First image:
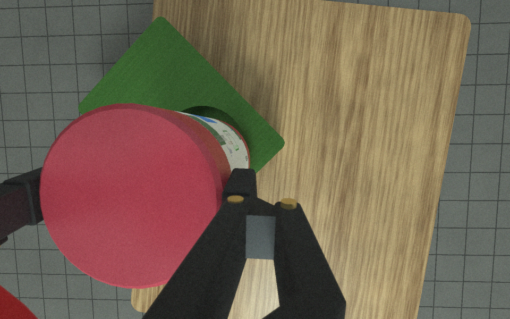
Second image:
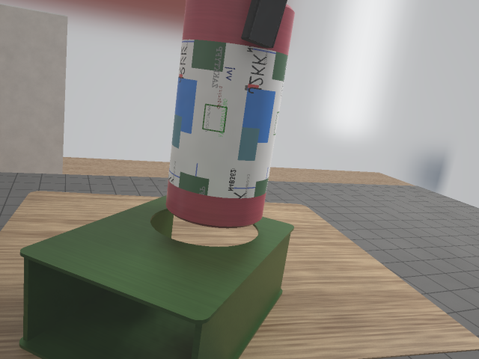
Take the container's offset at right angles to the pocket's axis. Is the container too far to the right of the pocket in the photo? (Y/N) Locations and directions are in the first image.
Y

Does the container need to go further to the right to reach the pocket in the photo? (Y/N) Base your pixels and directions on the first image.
N

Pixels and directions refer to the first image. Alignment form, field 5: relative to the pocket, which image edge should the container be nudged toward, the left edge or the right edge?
Left edge

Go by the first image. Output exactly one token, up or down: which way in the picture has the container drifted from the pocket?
down

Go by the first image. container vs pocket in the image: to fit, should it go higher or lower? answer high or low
high

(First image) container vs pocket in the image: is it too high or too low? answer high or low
low
